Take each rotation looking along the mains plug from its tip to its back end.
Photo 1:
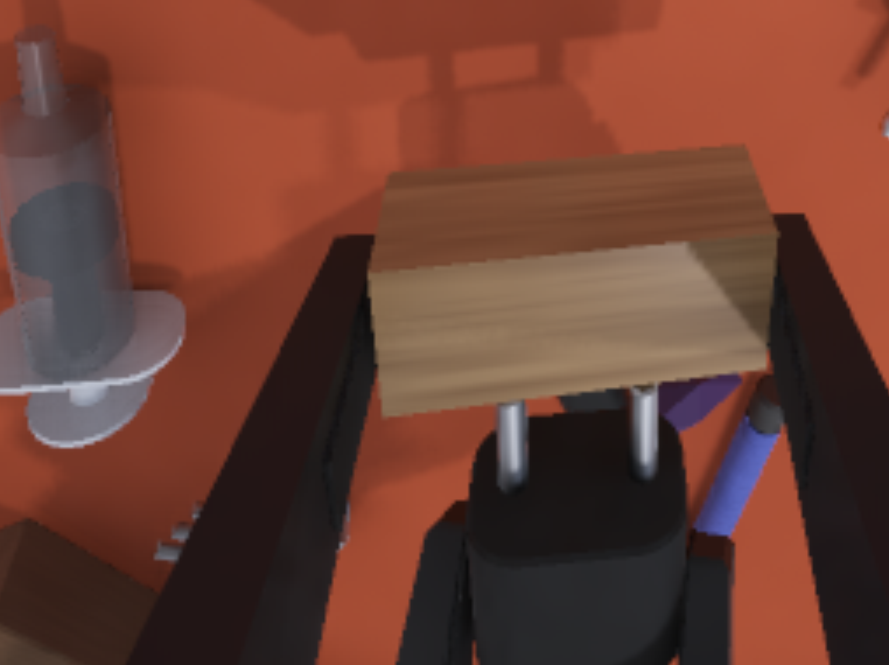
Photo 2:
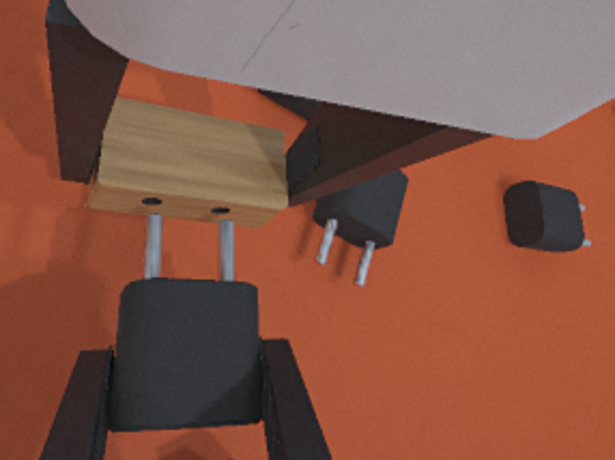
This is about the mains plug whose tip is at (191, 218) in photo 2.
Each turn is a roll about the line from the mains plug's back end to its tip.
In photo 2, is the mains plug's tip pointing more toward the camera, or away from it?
Away

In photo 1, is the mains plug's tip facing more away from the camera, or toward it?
Toward

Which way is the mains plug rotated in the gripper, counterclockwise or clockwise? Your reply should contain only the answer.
Counterclockwise

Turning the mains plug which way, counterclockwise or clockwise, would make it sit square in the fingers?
Clockwise
